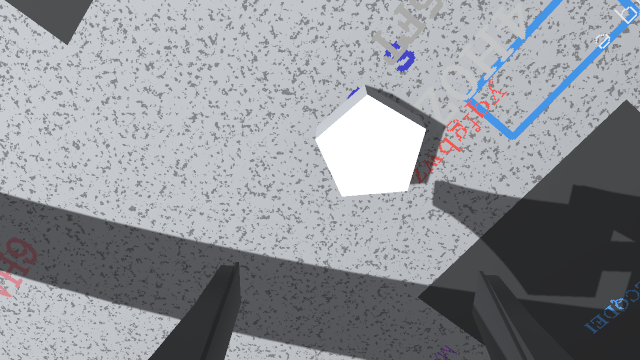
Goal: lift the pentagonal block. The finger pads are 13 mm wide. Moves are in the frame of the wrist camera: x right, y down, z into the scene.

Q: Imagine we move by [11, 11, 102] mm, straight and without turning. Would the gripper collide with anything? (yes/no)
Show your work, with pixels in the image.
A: Path of the gripper's tip: [357, 287] to [364, 263]
Height above the table: 127 mm to 37 mm
Nothing is in the way.
Answer: no

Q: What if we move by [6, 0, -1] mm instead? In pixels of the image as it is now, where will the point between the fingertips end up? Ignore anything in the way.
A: [379, 288]

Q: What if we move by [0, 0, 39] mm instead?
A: [348, 261]

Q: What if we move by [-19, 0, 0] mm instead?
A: [282, 287]

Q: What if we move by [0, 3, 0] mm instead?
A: [357, 301]

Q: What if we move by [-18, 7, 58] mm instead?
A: [296, 270]

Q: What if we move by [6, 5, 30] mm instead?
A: [368, 283]

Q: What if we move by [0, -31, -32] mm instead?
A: [370, 160]

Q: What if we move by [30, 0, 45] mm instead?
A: [434, 258]
